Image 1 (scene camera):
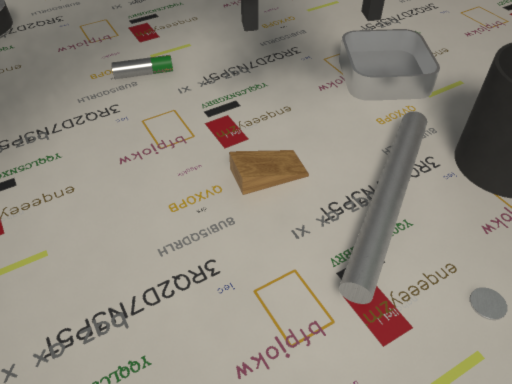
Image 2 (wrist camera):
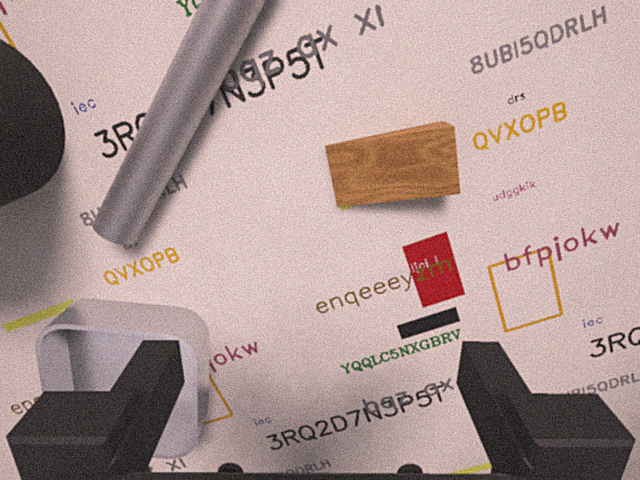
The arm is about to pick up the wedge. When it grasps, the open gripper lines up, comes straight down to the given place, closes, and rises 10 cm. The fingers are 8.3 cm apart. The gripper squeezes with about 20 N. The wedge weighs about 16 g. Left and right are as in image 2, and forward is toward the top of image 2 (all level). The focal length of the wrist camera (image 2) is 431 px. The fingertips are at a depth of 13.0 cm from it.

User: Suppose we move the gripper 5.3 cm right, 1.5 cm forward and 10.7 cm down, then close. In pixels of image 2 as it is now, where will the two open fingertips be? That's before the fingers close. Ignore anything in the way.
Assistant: (344, 205) and (503, 205)

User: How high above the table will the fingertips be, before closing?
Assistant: 1.6 cm

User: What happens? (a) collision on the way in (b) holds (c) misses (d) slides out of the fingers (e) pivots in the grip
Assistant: d

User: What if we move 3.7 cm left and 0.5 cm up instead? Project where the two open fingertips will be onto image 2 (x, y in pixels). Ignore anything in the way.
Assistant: (50, 369) and (334, 370)

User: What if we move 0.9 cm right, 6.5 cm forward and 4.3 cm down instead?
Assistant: (224, 119) and (469, 120)

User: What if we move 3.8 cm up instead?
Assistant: (133, 464) and (507, 466)
